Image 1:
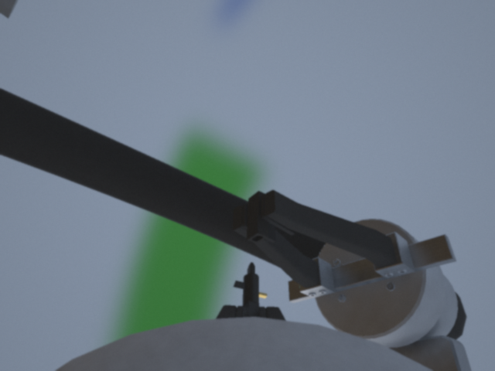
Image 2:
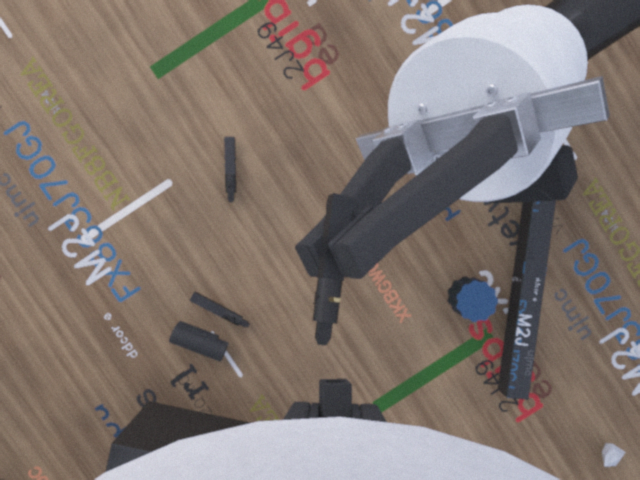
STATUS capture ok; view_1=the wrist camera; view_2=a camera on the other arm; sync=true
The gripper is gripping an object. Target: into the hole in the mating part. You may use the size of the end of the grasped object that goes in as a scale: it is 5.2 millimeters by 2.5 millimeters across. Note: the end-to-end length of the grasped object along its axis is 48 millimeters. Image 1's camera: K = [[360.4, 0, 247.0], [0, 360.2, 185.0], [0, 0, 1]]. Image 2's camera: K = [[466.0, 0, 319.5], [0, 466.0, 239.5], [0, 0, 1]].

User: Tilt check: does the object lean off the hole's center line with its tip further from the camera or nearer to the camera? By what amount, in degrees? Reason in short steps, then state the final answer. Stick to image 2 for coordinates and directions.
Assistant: If it were straight, the object would be seen about 81° from end-on
It's seen about 86° from end-on
Its back end leans 86 - 81 = 5° further from the camera, so its tip points nearer to the camera
=> 5° nearer
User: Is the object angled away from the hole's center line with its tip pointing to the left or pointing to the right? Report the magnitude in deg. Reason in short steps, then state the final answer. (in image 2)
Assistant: Tip at x=321, y=345
30 mm back along its center line: x=333, y=250
If it were straight, that would be at x=323, y=248
The difference has a component of 10.7 px to the right
At about 3.15 px/mm, that's 10.7 / 3.15 = 3.4 mm
Its back end leans asin(3.4 / 30) = 7° that way, so its tip points to the left
=> 7° left
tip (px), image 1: x=251, y=263
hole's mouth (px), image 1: x=257, y=238
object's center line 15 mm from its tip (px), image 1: x=250, y=293
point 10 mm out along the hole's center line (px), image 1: x=256, y=258
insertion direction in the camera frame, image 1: [0.04, -0.80, 0.60]
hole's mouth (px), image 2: x=335, y=381
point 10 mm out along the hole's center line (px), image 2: x=335, y=348
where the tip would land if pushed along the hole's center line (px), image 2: x=321, y=381
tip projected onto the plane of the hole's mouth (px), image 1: x=251, y=242
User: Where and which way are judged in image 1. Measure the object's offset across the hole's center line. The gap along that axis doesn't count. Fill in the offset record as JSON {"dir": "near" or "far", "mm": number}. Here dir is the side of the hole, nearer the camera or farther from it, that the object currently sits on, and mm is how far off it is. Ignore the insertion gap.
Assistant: {"dir": "far", "mm": 3.7}
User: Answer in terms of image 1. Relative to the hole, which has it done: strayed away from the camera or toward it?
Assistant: away
